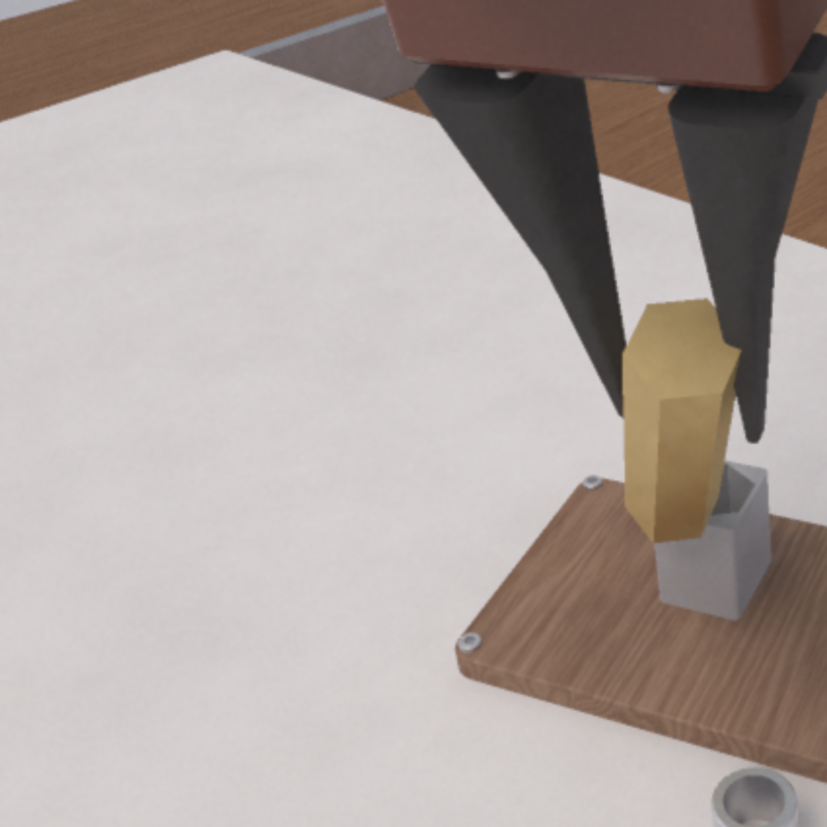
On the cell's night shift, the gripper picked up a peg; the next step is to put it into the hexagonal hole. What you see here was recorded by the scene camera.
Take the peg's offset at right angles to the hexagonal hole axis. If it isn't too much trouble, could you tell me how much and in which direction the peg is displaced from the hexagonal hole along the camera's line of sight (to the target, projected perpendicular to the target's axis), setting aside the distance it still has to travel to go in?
13.7 mm toward the camera
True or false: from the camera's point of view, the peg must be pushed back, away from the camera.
True
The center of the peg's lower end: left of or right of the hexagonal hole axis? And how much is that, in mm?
Left, 11.5 mm
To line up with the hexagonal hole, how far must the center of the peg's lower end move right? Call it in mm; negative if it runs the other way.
11.5
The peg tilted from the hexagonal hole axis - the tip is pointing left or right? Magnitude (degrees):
Left, 4°
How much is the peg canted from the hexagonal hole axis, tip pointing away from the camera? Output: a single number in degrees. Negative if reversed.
32
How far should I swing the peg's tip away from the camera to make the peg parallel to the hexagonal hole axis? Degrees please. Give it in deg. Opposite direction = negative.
-32
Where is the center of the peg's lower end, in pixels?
(672, 501)
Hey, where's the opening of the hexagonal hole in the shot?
(710, 490)
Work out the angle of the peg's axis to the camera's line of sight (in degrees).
20°
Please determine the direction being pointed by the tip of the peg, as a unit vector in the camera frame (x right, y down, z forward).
[-0.04, 0.47, 0.88]
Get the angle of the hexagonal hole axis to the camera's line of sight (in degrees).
52°
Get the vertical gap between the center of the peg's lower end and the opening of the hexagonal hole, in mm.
7.8 mm
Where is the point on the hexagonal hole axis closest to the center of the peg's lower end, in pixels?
(708, 469)
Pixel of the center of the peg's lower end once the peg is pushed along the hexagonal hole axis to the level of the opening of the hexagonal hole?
(673, 522)
